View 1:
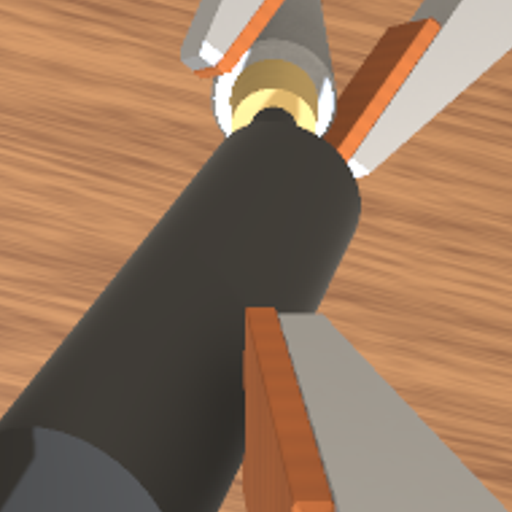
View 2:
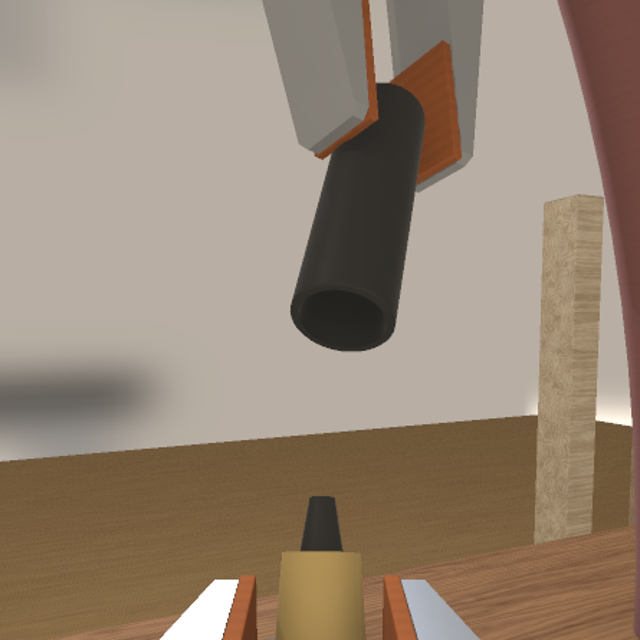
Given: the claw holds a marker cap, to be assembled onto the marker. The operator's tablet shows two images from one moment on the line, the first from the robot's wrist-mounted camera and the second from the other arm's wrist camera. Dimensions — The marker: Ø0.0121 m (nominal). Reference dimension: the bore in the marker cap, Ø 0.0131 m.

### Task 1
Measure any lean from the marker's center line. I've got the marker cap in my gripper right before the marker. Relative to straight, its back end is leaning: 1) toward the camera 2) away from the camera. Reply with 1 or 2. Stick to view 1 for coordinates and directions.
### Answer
2
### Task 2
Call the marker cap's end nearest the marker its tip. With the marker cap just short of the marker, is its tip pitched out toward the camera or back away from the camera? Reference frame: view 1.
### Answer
Out toward the camera
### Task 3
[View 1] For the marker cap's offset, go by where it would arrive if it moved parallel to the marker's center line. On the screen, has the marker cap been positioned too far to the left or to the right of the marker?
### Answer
It has been positioned too far to the right.
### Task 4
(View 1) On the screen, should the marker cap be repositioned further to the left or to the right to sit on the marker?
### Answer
It should be repositioned further to the left.
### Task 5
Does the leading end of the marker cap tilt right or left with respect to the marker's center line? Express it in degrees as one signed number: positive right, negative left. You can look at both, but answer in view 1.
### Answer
+17.3
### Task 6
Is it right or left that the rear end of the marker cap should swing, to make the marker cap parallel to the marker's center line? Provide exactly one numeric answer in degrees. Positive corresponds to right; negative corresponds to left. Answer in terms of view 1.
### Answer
+17.3
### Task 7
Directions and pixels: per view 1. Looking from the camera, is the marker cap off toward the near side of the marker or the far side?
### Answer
Near side
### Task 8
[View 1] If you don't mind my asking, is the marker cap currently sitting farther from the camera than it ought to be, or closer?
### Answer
closer
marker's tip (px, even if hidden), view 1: (273, 150)
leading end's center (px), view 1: (283, 192)
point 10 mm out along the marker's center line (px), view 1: (274, 181)
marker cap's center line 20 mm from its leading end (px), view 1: (216, 298)
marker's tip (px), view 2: (322, 497)
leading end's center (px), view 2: (342, 320)
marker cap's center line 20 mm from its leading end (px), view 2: (361, 227)
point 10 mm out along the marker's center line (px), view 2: (323, 429)
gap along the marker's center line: 25.3 mm
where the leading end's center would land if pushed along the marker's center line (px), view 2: (341, 493)
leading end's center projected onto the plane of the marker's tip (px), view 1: (281, 110)
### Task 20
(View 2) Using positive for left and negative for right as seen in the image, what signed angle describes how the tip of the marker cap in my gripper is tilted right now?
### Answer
9.2°
